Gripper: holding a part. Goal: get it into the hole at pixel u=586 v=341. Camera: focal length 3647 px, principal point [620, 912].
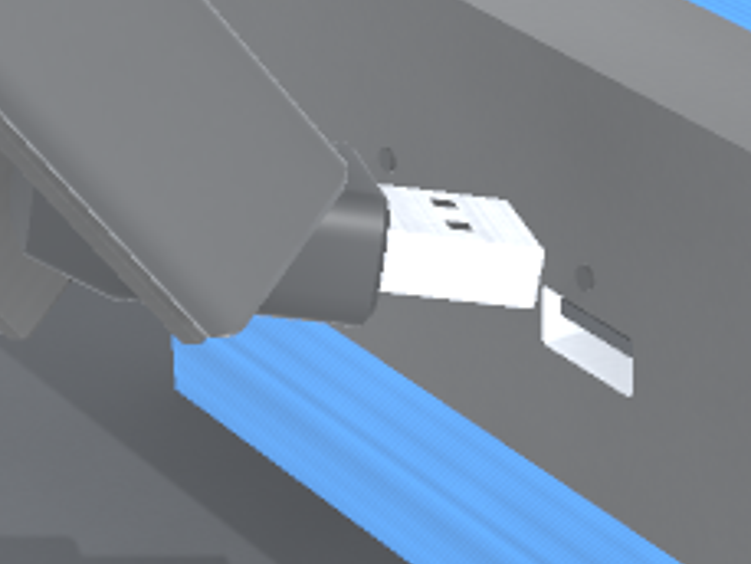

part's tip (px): [521, 254]
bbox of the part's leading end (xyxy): [497, 199, 546, 310]
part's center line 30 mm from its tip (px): [111, 204]
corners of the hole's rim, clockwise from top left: [542, 285], [632, 340], [632, 399], [542, 342]
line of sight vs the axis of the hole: 59 deg
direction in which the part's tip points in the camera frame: [0.95, 0.06, 0.31]
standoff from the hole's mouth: 8.5 mm
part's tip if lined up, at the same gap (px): [492, 366]
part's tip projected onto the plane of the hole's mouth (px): [618, 229]
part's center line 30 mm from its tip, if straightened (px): [154, 346]

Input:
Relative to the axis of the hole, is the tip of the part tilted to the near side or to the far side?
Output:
near side

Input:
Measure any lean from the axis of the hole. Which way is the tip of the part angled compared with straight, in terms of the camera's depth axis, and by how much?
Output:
Toward the camera, 13°

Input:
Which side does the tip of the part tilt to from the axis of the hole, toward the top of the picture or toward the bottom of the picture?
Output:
down

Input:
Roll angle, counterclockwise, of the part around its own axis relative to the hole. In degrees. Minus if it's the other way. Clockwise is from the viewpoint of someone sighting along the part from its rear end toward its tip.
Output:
2

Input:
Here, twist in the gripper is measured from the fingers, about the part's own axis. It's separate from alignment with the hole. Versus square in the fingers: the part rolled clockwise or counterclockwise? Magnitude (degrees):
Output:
clockwise, 21 deg

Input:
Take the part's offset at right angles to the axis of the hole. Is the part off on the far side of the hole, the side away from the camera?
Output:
No

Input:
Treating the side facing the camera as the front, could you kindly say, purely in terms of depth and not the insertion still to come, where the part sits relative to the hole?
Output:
In front of it
